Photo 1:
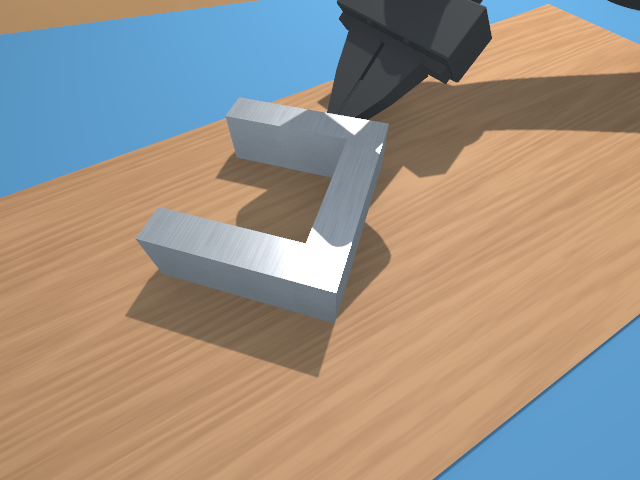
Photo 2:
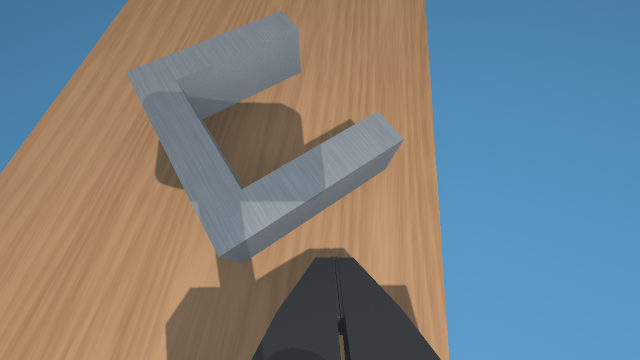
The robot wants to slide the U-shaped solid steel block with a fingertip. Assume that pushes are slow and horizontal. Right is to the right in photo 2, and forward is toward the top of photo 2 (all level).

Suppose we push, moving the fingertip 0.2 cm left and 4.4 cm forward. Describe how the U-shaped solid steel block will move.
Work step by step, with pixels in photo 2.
The push goes from (333, 264) to (328, 182).
In photo 2, it goes mostly up.
The center of mass is at (246, 132). Projected to the push's height, it's at (251, 141).
The push's line passes right of the center of mass.
Pushing up, right of the center of mass, turns it counterclockwise.
Answer: It slides, and turns counterclockwise by about 10° (seen from above).
